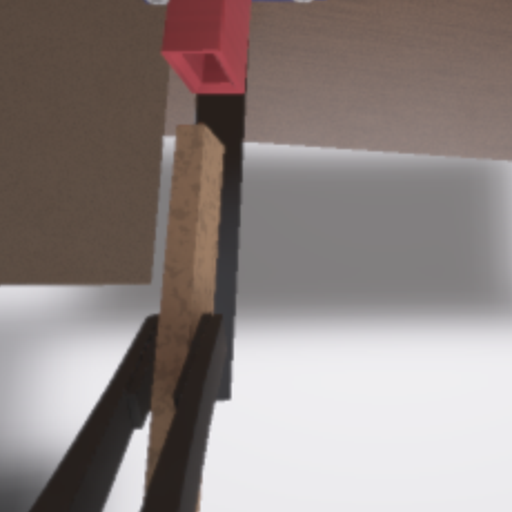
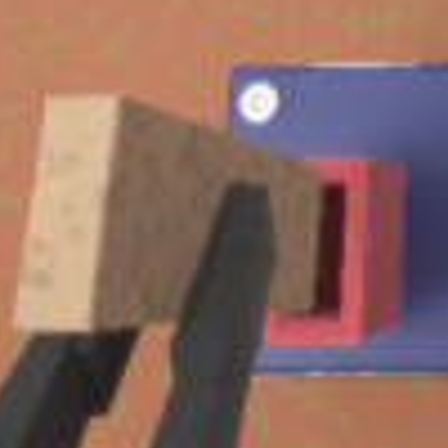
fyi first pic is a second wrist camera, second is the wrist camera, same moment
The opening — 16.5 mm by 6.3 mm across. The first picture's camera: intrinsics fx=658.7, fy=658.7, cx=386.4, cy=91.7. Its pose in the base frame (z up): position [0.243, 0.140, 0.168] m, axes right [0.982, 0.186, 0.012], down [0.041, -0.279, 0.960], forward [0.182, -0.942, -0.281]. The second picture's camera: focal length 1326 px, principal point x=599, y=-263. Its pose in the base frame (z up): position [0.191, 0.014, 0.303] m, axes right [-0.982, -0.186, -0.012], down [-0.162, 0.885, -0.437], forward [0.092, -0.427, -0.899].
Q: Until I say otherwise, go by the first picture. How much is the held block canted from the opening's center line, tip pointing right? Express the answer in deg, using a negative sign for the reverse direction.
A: -1

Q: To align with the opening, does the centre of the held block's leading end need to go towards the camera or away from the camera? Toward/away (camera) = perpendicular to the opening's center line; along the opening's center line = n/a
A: towards

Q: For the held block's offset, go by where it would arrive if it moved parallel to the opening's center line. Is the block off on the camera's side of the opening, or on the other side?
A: the other side

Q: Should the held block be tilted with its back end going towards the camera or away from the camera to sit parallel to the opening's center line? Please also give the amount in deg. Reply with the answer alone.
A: towards, 2°

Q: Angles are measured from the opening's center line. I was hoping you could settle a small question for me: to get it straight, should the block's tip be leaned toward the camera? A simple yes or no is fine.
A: No

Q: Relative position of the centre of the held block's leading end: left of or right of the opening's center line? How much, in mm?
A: right, 0.4 mm

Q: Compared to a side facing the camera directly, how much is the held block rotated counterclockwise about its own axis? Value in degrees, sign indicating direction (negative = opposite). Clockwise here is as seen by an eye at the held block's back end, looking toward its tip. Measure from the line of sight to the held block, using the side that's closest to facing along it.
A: 16

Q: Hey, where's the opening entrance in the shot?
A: x=205, y=73

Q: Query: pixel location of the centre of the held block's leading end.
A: x=201, y=135

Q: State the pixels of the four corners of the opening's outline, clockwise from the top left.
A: x=178, y=57, x=210, y=56, x=230, y=88, x=201, y=89

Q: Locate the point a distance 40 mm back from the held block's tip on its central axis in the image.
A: x=185, y=347

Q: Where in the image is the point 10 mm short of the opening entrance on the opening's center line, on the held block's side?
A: x=200, y=119

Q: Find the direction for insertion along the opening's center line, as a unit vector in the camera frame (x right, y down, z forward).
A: [-0.01, -0.93, 0.38]

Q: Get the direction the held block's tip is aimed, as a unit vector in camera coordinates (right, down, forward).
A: [-0.02, -0.94, 0.34]

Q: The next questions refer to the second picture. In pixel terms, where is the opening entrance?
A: x=317, y=249

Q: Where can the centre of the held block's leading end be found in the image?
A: x=295, y=237

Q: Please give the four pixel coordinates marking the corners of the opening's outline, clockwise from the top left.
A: x=296, y=181, x=346, y=180, x=338, y=320, x=287, y=321

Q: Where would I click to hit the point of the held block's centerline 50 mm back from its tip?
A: x=152, y=219

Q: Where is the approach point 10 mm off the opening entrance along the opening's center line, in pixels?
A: x=299, y=251

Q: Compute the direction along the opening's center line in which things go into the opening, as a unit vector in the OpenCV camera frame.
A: [0.01, 0.34, 0.94]

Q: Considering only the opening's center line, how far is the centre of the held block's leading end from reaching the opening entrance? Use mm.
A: 12.9 mm

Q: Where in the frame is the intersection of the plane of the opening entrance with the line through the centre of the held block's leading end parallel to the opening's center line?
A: x=318, y=236

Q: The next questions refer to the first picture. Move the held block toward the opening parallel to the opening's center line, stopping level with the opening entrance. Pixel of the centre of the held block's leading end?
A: x=207, y=76
